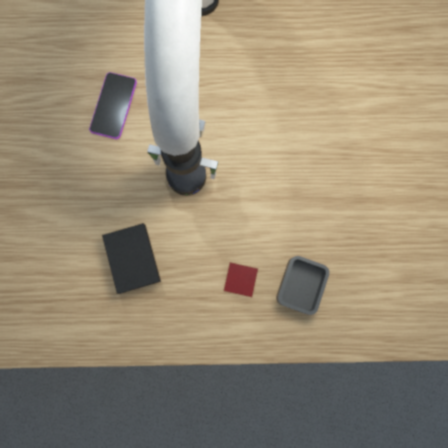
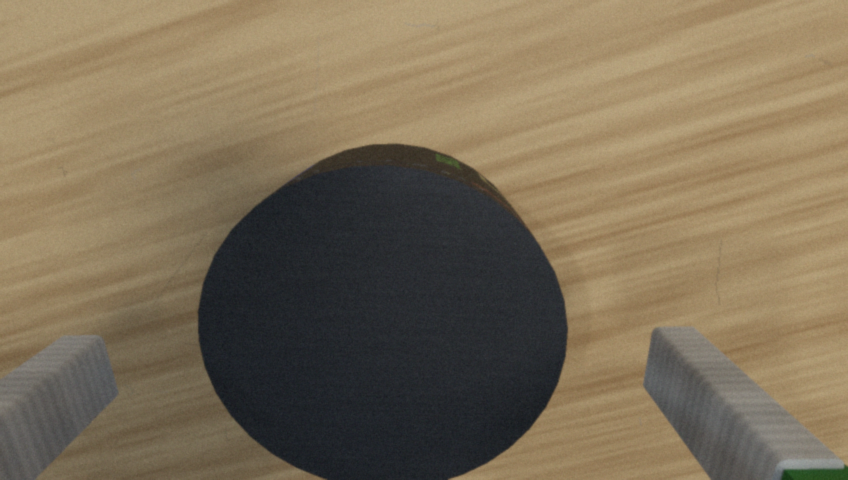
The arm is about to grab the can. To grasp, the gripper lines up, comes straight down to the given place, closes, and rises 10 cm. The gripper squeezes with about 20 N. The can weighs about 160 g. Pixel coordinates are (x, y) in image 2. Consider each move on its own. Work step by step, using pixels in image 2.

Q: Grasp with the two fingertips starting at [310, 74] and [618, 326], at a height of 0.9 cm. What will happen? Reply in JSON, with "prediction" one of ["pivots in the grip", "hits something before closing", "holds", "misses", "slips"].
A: Way in: clear.
The fingers overlap it by 2.6 cm from their tips.
They meet a corner or a slope.
That's too steep for friction to hold.
Answer: {"prediction": "slips"}

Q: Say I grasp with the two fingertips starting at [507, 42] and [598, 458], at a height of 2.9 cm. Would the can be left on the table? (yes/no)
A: Way in: clear.
The fingers overlap it by 0.6 cm from their tips.
They only catch its edge, so the first finger pushes it aside.
Answer: yes

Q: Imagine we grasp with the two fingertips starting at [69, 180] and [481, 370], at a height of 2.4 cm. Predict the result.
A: Way in: a finger hits the can at [529, 388].
Answer: A finger hits the can on the way in.

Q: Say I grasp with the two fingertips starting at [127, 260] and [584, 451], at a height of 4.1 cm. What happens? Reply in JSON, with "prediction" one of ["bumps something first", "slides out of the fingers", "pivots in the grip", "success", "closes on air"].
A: Way in: clear.
Between the pads: nothing. They close 0.6 cm short of it.
Answer: {"prediction": "closes on air"}
